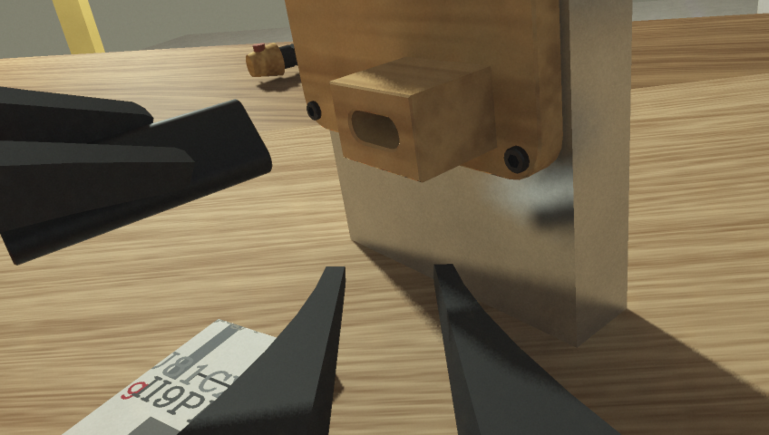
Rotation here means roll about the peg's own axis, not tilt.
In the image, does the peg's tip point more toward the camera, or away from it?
away
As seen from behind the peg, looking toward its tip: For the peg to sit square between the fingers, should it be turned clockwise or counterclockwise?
counterclockwise
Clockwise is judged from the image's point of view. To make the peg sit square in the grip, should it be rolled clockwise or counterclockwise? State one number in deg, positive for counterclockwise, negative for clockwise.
27
